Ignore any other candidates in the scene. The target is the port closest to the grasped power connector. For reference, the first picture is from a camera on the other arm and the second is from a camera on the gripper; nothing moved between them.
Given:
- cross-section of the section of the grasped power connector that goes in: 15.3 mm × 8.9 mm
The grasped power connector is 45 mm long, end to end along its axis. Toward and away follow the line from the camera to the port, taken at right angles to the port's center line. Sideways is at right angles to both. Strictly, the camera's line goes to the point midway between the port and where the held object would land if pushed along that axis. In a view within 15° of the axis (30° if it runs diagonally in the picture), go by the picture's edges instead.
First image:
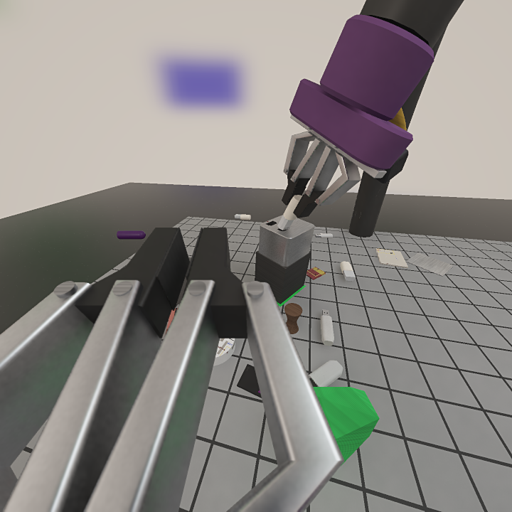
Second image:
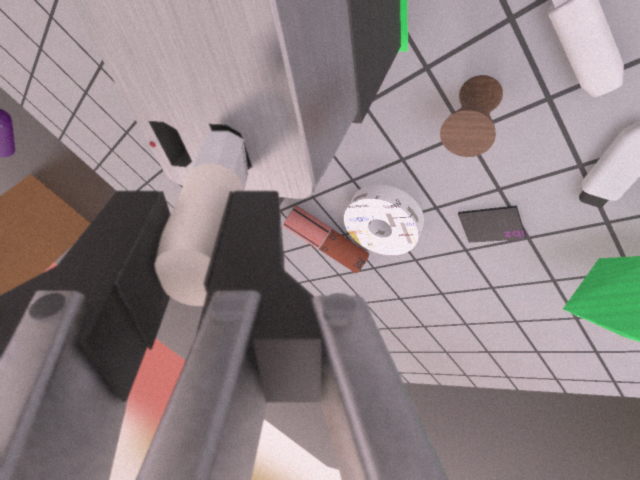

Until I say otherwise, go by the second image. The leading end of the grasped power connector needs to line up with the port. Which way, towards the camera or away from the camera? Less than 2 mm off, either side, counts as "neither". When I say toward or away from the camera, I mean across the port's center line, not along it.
neither
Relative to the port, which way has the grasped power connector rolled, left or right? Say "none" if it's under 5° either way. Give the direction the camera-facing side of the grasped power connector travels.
Right
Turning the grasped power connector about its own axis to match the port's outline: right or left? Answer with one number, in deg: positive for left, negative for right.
+9
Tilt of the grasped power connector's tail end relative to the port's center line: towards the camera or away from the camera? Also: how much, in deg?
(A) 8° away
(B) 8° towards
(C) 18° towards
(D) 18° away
C
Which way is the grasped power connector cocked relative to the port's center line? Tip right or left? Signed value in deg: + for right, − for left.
-11
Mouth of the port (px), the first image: (283, 228)
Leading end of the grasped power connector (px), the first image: (283, 227)
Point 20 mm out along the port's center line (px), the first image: (285, 214)
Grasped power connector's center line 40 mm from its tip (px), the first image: (298, 201)
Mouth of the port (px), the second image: (232, 149)
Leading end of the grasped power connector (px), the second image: (229, 156)
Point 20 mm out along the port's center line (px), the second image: (193, 196)
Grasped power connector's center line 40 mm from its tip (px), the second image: (196, 262)
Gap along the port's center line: 2.1 mm
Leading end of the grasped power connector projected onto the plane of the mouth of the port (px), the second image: (233, 152)
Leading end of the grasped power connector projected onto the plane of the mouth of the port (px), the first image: (283, 228)
